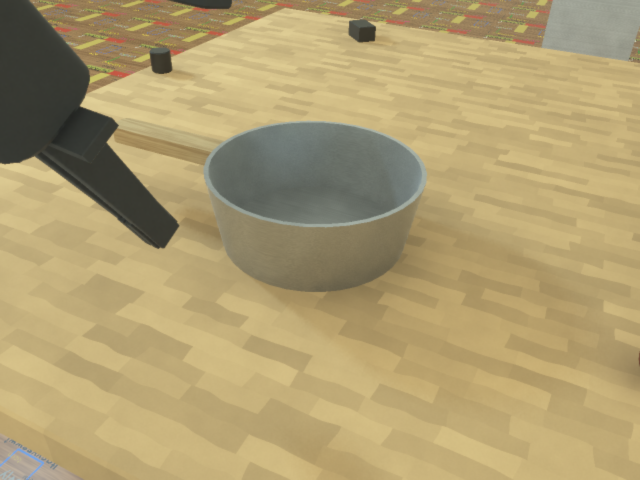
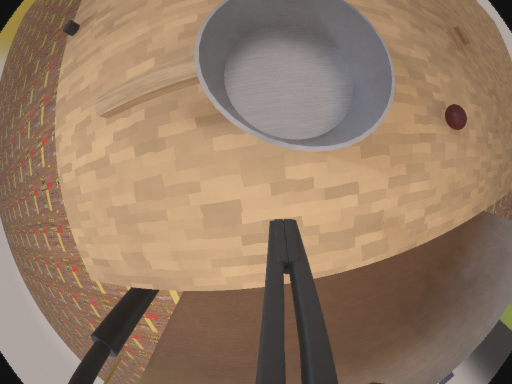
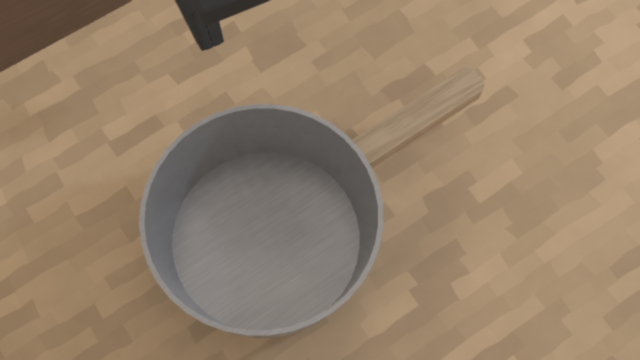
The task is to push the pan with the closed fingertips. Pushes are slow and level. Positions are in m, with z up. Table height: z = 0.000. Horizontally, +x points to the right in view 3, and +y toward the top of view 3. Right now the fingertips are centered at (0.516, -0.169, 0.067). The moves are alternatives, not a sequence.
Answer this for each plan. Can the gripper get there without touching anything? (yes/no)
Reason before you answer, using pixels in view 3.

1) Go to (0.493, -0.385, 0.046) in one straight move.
Path of the gripper's tip: (209, 41) to (163, 344)
Height above the table: 0.067 m to 0.046 m
After 0.061 m, a finger hits the pan at (209, 116).
Answer: no

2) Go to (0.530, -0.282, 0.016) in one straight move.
Path of the gripper's tip: (209, 41) to (230, 211)
Height above the table: 0.067 m to 0.016 m
After 0.052 m, a finger hits the pan at (217, 121).
Answer: no

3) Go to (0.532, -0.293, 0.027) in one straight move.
Path of the gripper's tip: (209, 41) to (231, 221)
Height above the table: 0.067 m to 0.027 m
After 0.049 m, a finger hits the pan at (216, 116).
Answer: no
